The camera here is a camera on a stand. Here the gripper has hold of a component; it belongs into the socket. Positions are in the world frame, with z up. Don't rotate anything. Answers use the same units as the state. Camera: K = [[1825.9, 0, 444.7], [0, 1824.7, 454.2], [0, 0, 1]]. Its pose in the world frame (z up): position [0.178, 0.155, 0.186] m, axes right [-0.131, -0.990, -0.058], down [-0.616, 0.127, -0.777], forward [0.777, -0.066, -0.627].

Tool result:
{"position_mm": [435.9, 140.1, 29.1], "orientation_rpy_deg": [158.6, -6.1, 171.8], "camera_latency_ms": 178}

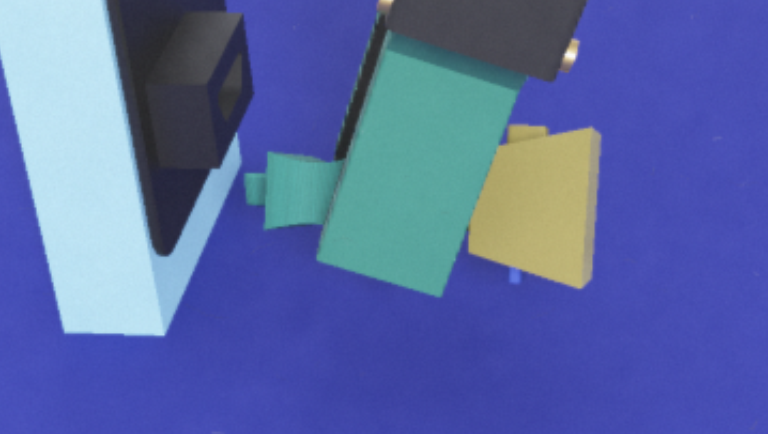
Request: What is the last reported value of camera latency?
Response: 178 ms

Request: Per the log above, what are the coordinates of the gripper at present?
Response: [435.9, 140.1, 29.1]

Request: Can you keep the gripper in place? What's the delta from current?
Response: [0.0, 0.0, 0.0]
